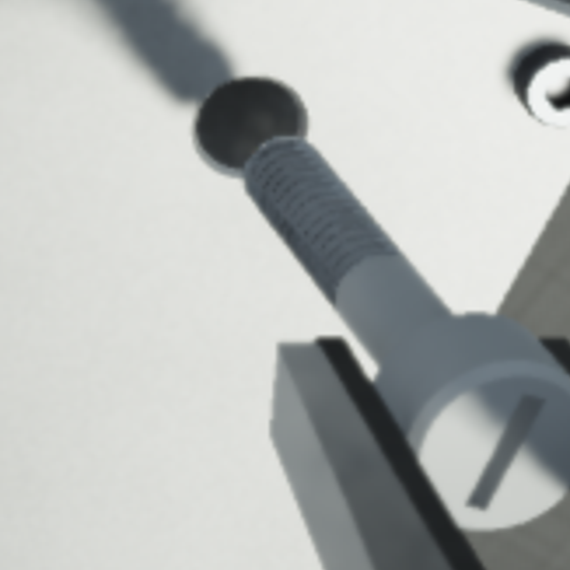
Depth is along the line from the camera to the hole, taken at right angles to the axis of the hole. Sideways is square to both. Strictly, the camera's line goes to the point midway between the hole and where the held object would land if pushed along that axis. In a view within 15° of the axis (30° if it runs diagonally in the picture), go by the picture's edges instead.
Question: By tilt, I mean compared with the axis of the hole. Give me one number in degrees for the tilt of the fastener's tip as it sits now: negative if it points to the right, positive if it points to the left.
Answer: +5°
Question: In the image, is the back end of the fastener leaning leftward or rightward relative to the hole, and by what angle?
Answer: Rightward, 5°
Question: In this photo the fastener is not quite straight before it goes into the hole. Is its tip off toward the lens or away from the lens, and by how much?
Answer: Toward the lens, 4°
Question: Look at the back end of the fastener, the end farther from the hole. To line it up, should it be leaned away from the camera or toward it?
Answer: Toward it
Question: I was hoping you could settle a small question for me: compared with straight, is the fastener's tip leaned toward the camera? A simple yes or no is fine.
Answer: Yes
